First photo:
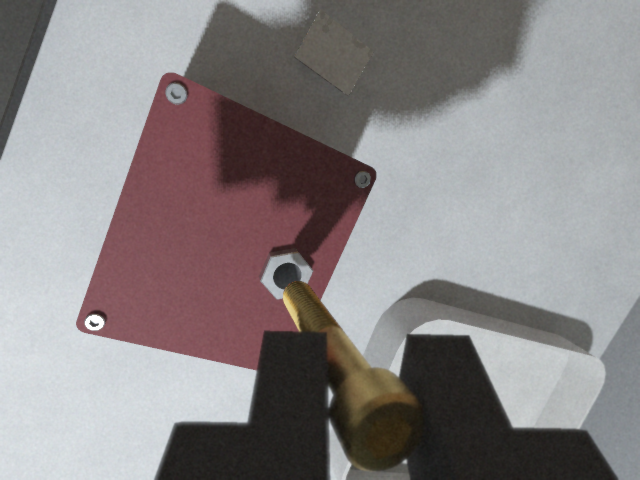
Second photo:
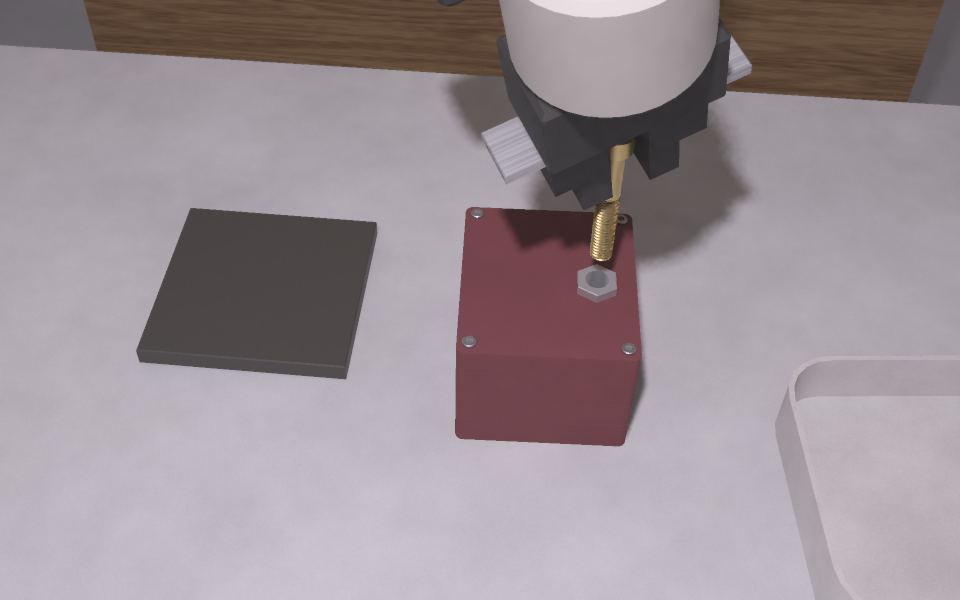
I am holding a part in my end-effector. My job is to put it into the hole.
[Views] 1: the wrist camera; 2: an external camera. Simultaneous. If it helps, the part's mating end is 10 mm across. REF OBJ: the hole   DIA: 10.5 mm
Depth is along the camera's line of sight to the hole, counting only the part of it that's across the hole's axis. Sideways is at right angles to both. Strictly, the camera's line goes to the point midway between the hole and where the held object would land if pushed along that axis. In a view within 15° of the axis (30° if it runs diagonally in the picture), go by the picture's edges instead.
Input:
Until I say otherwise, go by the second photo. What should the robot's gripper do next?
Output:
Swing the part's tail end 2.7° closer to the camera, pivoting on its tip. Then guide it straight in.
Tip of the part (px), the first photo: (297, 294)
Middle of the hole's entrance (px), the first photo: (287, 276)
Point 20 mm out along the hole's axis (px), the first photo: (299, 299)
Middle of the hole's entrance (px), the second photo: (597, 279)
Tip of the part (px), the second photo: (600, 253)
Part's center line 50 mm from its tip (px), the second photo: (612, 161)
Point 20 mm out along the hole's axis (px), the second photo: (601, 247)
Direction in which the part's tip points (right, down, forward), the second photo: [-0.02, 0.71, 0.70]
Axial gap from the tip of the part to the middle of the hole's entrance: 16.0 mm
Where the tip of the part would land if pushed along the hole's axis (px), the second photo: (597, 279)
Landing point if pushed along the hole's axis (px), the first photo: (287, 276)
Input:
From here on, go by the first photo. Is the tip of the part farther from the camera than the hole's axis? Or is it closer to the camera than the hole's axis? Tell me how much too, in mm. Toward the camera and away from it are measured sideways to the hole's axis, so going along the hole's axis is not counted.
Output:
0.0 mm
